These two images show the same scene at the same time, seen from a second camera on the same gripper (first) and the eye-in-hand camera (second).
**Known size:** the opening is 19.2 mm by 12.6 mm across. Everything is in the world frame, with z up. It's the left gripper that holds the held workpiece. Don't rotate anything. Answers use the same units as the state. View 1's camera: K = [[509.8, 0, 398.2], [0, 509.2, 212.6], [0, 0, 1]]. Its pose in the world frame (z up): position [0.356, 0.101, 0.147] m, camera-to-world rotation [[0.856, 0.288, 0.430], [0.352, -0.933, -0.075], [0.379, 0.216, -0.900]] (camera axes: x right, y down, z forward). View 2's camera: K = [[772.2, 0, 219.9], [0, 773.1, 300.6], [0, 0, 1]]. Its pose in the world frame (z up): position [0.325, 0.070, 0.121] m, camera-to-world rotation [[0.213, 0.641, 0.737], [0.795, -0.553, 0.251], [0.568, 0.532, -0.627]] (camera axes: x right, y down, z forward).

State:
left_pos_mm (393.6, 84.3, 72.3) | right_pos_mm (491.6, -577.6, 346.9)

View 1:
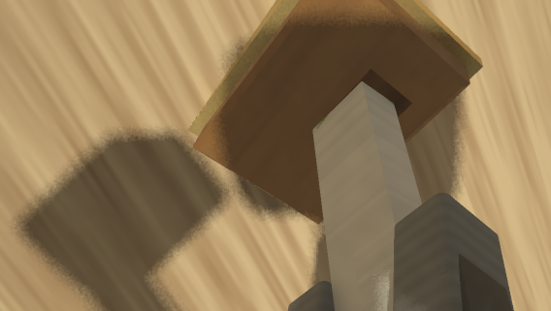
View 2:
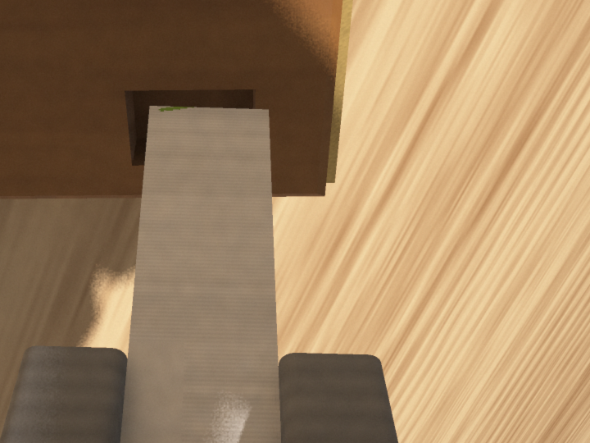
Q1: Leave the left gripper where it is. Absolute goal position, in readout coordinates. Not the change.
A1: (393.6, 84.3, 72.3)
